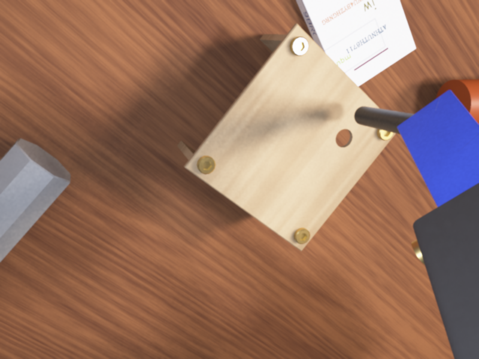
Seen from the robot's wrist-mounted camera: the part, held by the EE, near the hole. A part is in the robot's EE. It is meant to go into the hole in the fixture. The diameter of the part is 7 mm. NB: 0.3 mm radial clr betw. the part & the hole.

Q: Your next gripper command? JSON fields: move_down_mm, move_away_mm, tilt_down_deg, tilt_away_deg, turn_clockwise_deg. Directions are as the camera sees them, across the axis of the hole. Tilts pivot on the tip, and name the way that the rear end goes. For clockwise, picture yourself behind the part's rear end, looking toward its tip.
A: {"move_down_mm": 10.5, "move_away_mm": 3.2, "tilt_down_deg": 2, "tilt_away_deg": 6, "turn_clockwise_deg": 0}
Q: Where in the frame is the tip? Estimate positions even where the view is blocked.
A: [362, 115]
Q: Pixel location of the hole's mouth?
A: [344, 138]
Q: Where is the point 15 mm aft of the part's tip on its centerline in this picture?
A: [383, 119]
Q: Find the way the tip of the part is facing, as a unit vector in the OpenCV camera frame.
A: [-0.22, -0.23, 0.95]
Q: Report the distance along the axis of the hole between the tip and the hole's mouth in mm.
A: 10.9 mm
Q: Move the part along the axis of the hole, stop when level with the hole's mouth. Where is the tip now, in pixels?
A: [347, 110]
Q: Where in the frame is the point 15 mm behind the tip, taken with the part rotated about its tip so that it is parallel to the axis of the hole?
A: [387, 122]
